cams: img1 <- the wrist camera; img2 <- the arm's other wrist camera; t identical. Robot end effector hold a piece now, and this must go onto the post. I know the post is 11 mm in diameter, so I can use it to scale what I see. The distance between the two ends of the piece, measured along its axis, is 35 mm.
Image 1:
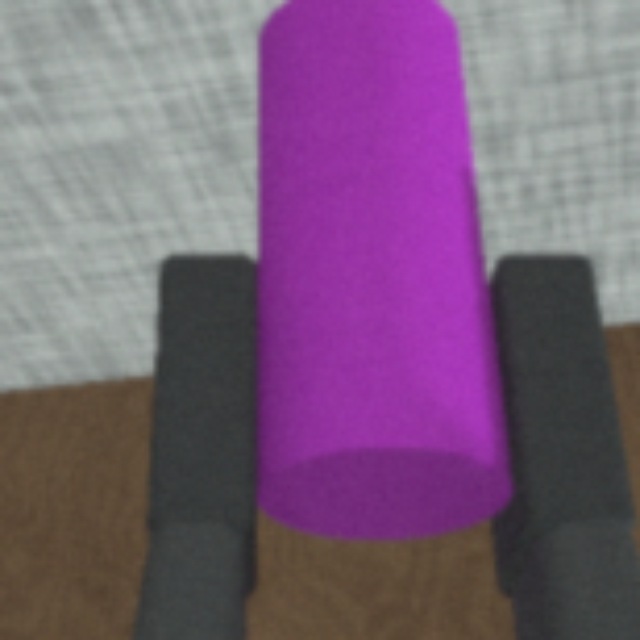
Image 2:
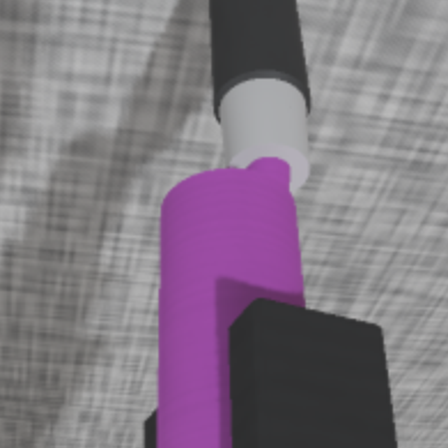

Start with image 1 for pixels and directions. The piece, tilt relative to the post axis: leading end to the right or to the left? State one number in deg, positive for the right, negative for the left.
0
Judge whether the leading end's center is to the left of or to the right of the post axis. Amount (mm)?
0 mm
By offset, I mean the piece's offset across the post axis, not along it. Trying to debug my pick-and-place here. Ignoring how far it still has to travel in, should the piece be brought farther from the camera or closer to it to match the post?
Farther
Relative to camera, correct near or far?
Far
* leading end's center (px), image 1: [357, 43]
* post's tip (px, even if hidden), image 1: [360, 83]
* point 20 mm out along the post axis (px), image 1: [375, 313]
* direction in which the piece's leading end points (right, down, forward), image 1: [0.00, -0.79, 0.61]
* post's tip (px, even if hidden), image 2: [272, 217]
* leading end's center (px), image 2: [228, 210]
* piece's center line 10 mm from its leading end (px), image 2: [231, 285]
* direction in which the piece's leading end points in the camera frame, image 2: [0.00, -0.79, 0.61]
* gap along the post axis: 0 mm
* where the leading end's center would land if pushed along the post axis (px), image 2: [228, 209]
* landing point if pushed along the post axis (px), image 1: [357, 41]
